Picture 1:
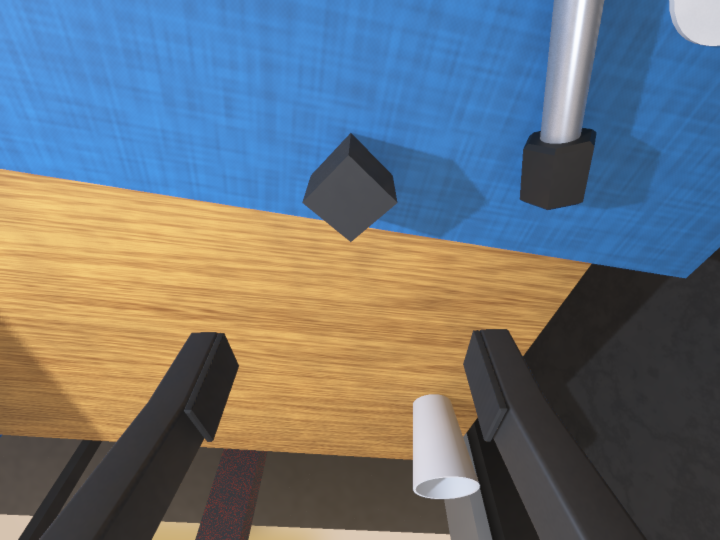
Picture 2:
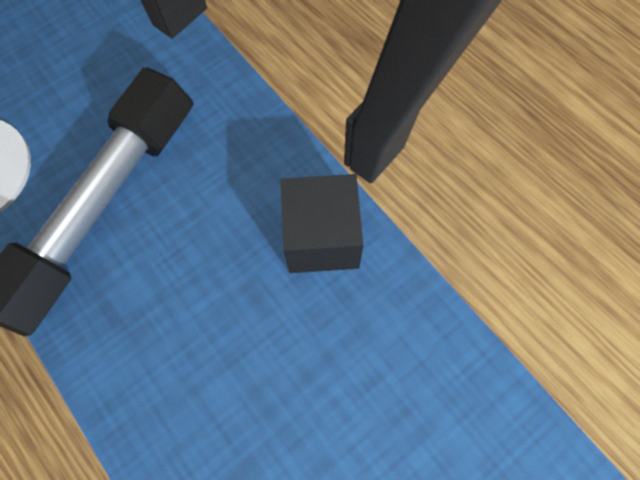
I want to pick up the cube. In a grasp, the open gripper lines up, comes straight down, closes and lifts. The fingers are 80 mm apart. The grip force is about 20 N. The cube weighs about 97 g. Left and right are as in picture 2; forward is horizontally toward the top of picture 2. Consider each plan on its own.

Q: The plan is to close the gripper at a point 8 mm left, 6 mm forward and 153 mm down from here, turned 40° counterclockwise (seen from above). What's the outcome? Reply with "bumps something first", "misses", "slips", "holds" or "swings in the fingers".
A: bumps something first

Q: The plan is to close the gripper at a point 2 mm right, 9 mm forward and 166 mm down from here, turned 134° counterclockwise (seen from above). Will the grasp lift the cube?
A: Yes

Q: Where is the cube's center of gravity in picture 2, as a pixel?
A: [321, 225]

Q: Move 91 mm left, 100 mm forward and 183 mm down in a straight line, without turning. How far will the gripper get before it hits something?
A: About 178 mm
